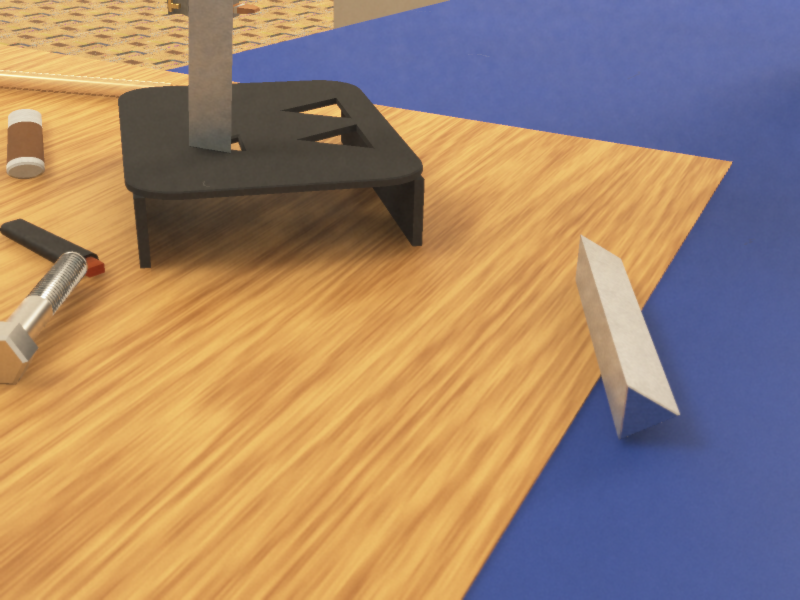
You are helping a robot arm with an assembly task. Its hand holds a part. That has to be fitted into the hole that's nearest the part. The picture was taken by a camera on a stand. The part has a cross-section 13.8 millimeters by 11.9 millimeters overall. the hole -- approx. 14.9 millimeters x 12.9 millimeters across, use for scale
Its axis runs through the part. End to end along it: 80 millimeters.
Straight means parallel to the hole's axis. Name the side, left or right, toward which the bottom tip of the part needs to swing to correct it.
right
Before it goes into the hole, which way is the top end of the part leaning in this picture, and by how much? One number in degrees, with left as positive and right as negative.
-3°
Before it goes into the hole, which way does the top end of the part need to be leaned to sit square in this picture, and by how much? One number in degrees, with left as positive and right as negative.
3°
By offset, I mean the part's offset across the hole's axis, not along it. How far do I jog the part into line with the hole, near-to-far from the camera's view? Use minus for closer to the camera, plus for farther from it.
+5.5 mm
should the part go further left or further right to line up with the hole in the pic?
further right
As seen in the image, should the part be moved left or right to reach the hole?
Right
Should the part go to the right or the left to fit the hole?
It should go to the right.
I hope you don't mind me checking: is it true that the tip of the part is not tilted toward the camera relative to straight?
No
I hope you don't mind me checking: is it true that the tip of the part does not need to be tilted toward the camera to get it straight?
Yes
